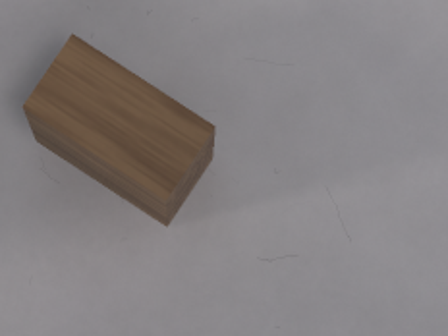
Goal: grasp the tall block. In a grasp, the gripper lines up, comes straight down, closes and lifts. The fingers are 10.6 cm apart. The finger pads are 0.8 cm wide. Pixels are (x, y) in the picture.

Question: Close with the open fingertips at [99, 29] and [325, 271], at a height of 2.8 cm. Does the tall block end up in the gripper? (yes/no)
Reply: no
